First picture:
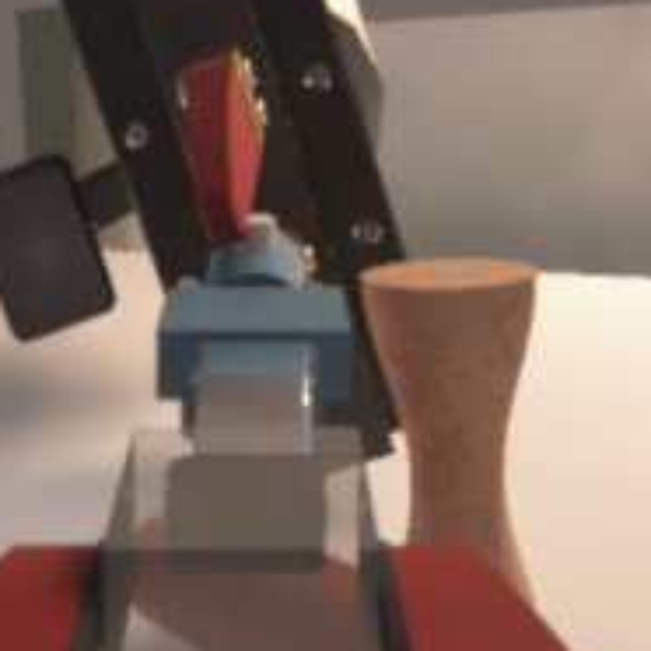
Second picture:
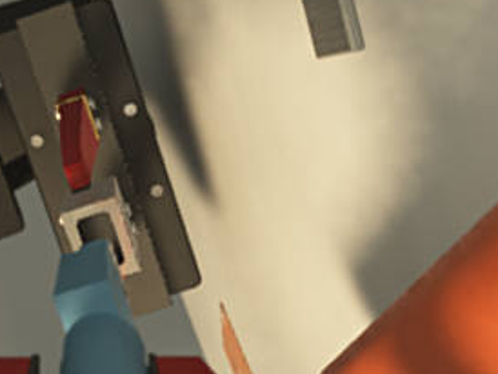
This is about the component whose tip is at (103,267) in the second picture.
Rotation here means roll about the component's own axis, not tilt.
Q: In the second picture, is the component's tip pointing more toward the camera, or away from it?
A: away
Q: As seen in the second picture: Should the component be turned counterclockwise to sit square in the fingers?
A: no
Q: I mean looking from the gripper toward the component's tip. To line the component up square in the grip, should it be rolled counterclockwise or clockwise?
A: clockwise
